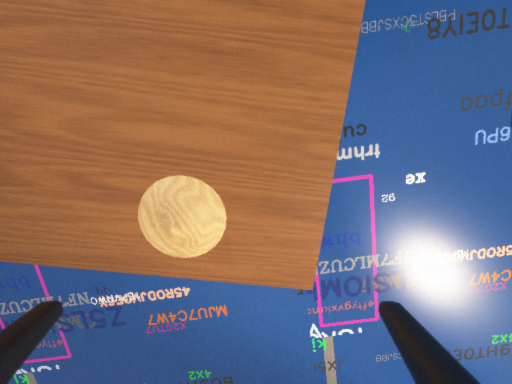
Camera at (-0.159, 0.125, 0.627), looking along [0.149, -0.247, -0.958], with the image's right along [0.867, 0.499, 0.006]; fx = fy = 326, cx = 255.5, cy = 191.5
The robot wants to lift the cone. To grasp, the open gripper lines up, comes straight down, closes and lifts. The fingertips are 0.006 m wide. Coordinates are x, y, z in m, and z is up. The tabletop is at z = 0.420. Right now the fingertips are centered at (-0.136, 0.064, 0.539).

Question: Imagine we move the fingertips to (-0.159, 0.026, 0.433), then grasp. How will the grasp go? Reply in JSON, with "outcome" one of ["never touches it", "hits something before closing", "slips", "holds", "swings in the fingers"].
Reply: {"outcome": "slips"}

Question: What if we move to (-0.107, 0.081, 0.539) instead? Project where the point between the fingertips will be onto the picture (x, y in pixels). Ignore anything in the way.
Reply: (327, 304)

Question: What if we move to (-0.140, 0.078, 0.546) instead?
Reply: (229, 279)
